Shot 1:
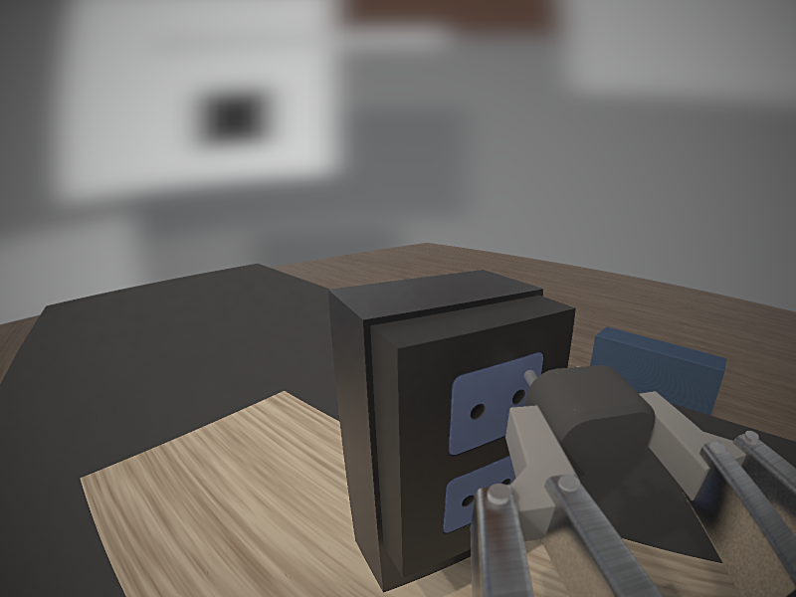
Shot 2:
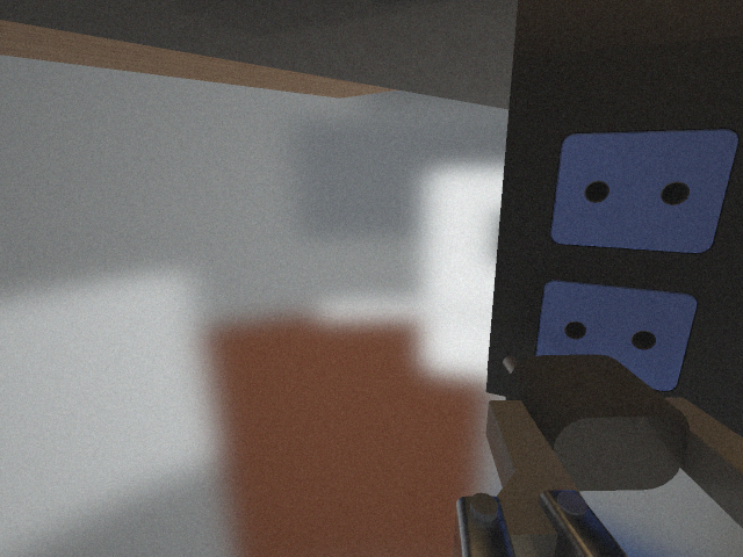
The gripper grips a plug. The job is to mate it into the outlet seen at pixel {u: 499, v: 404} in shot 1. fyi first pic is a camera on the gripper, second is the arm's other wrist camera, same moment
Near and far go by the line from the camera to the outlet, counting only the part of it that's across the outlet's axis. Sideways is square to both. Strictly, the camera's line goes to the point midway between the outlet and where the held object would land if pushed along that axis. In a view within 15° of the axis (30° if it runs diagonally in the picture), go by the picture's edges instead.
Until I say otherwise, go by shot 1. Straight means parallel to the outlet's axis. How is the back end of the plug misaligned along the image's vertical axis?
Tilted down
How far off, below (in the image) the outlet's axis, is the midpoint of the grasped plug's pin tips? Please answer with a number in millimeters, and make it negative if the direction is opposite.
-20
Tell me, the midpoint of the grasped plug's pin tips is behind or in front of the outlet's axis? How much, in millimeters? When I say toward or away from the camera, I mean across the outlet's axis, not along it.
10 mm behind
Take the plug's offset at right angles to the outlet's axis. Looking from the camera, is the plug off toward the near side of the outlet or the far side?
Far side
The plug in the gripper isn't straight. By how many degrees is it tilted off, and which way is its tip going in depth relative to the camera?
20°, tip away from the camera
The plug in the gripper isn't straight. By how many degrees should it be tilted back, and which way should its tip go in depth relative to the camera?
20°, tip toward the camera
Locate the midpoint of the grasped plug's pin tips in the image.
(553, 372)
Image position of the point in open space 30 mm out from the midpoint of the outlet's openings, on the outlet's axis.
(557, 446)
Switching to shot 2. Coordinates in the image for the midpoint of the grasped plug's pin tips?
(537, 360)
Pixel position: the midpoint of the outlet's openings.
(608, 335)
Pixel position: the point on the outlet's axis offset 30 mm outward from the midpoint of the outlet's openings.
(621, 383)
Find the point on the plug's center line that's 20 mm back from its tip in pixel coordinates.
(566, 394)
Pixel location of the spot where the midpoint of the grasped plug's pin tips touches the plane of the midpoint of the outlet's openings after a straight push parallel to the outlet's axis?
(538, 352)
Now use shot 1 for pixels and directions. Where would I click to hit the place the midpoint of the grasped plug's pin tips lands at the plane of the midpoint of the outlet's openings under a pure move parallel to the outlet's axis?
(541, 366)
